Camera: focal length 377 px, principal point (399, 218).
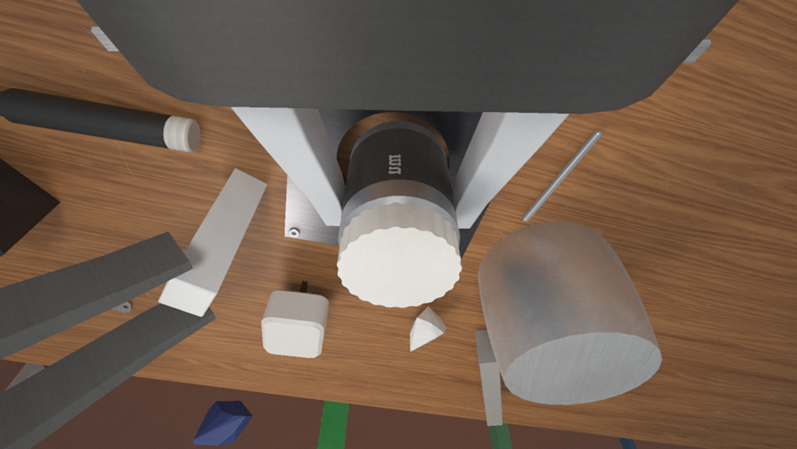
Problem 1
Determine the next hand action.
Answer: It's lined up and straight, so guide it straight in.
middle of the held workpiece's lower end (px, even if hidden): (398, 162)
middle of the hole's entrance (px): (393, 165)
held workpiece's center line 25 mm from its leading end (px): (398, 194)
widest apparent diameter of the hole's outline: 113 px
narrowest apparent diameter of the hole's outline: 96 px
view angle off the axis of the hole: 33 degrees
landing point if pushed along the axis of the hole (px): (398, 160)
